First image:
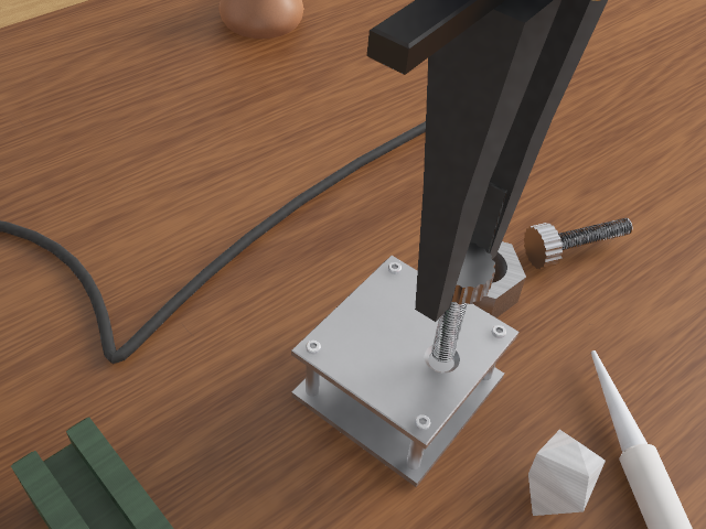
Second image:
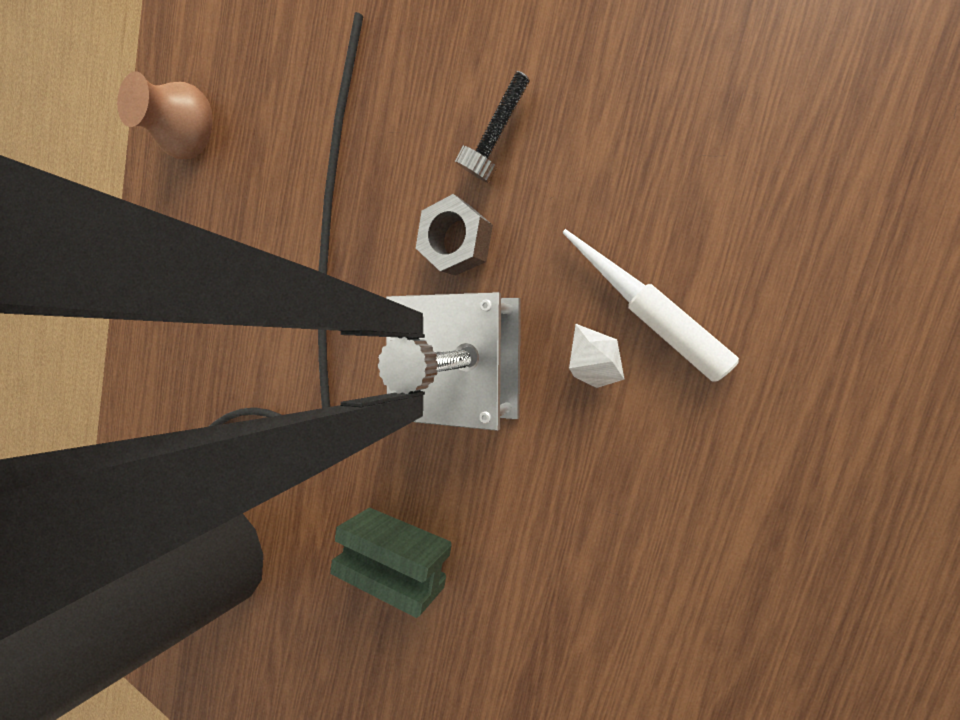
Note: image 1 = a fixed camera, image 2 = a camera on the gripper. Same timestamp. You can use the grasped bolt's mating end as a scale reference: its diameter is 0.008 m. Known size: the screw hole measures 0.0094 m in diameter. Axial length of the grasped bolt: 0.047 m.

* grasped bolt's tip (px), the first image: [442, 353]
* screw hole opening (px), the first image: [442, 358]
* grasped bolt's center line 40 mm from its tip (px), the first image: [460, 279]
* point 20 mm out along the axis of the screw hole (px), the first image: [450, 323]
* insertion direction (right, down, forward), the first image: [-0.05, 0.66, 0.75]
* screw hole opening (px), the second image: [466, 357]
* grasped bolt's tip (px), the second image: [463, 358]
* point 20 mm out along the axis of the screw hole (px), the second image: [444, 359]
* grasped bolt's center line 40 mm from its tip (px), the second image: [413, 364]
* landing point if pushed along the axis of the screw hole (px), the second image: [466, 358]
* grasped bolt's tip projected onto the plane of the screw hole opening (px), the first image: [441, 359]
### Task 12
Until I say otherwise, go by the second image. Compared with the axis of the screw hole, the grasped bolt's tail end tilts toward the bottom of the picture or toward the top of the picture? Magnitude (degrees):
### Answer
0°
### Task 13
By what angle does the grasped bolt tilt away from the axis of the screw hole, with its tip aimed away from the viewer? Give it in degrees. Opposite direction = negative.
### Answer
0
